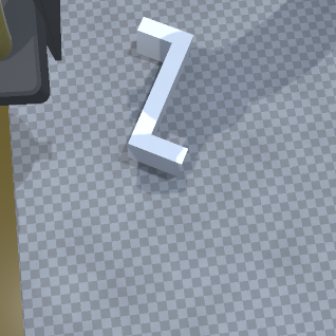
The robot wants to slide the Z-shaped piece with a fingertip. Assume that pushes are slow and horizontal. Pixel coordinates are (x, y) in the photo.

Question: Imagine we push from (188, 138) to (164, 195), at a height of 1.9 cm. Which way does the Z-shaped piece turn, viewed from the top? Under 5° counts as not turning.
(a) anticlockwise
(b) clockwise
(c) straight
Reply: b
